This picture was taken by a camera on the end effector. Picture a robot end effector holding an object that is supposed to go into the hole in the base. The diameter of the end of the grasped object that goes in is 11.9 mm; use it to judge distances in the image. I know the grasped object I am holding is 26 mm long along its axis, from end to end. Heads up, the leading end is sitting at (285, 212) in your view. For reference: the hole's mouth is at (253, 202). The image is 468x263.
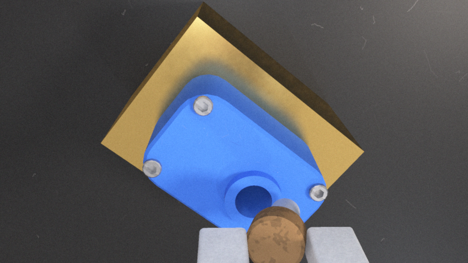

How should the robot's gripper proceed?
Tilt the object's back end 12.4° right and 13.0° to the far side, pivoting on its leading end. Shift the object 9.8 mm left and 2.1 mm to the near side. Then slide it straight in.
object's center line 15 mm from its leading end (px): (279, 229)
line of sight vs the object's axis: 21.4°
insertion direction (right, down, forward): [-0.03, -0.35, 0.93]
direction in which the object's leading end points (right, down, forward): [0.23, -0.18, 0.96]
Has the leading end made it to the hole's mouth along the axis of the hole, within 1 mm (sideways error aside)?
no
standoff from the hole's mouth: 6.8 mm
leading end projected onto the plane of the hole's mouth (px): (282, 201)
